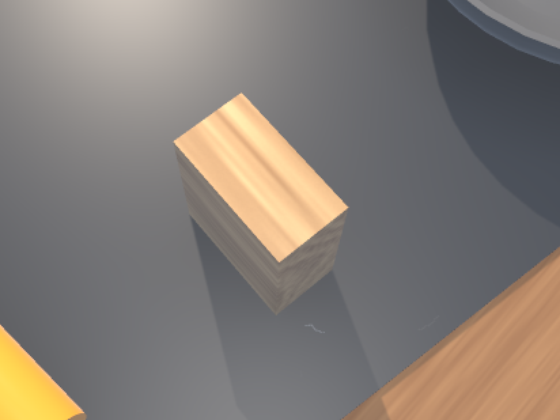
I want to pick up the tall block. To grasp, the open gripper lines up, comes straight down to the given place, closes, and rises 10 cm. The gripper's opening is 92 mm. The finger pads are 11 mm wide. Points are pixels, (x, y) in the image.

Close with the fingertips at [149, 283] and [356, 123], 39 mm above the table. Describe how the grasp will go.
It's held firmly, and lifts cleanly.
